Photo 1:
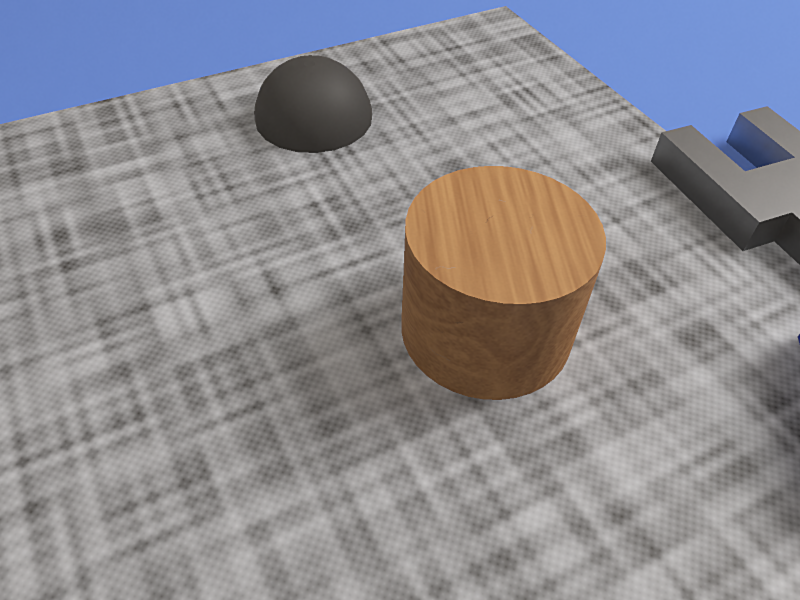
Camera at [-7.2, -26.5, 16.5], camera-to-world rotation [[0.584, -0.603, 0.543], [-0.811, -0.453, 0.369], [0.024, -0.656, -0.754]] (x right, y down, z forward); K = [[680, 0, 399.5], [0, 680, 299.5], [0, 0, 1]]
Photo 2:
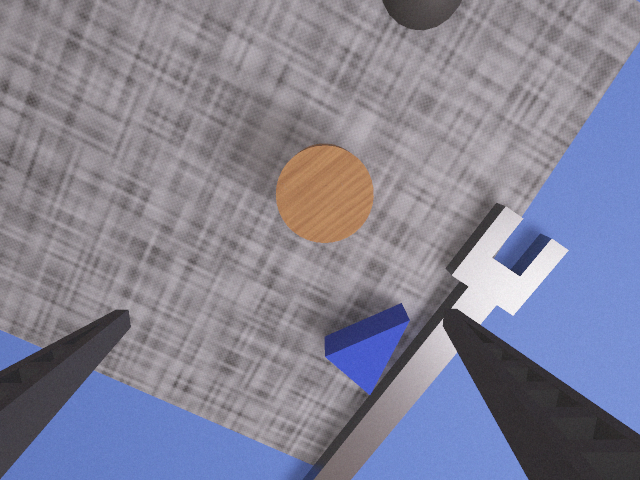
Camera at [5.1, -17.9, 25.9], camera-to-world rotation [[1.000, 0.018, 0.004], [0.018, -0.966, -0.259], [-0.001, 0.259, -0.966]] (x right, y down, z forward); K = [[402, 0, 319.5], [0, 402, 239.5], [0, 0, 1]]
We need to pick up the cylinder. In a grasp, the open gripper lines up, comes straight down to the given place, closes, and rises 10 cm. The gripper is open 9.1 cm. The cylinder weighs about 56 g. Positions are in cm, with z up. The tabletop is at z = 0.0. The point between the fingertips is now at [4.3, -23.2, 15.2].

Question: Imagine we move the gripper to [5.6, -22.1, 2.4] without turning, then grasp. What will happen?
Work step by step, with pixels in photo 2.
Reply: Open fingertips: [249, 206] and [403, 205]
Their height above the table: 2.4 cm
Way in: clear.
The fingers overlap it by 1.8 cm from their tips.
Width at the pads: 5.1 cm
Once gripped, the pads press on it about 15° from head-on.
Weight: about 56 g
Center of mass: [324, 190], 0.9 cm horizontally from the middle of where it's gripped
The pads can hold that.
Answer: It's held firmly, and lifts cleanly.
